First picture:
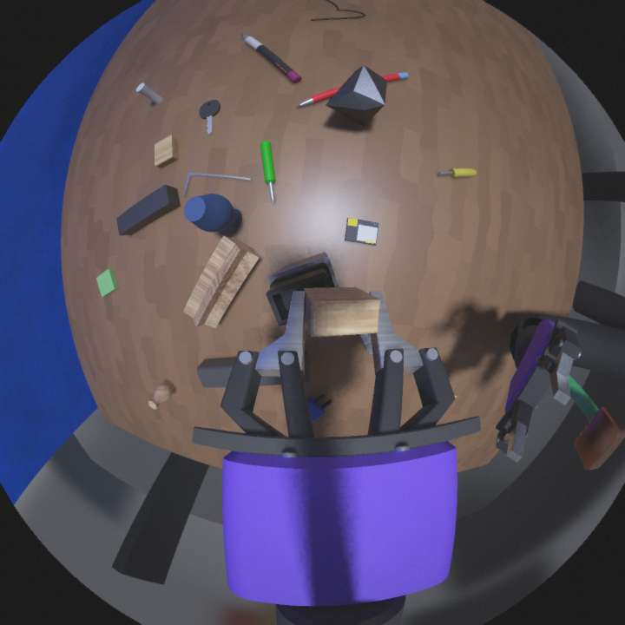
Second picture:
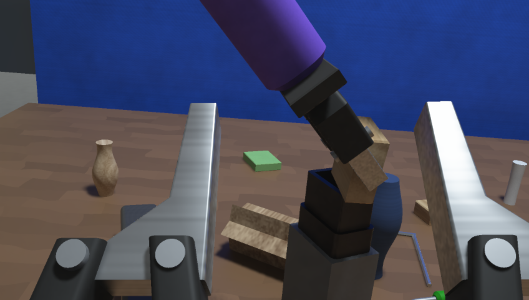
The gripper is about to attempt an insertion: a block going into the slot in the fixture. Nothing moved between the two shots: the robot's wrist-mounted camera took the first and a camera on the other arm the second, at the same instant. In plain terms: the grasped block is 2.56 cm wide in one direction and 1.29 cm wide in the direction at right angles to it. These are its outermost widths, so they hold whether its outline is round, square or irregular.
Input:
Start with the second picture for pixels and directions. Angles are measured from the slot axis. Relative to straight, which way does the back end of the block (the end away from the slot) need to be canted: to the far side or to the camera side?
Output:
Far side
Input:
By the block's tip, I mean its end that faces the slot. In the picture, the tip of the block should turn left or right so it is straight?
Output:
right
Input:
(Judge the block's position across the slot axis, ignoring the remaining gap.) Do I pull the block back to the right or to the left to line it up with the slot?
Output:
left
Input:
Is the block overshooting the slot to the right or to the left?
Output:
right
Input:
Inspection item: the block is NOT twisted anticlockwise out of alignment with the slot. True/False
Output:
True
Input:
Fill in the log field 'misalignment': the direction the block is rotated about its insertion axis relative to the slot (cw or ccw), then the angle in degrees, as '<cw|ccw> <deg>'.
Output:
cw 19
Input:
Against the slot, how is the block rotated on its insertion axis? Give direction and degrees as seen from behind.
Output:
Clockwise 19°
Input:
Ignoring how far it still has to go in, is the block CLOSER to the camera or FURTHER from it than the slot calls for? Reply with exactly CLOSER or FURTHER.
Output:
CLOSER
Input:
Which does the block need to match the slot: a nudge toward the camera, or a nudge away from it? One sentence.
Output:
It needs a nudge away from the camera.
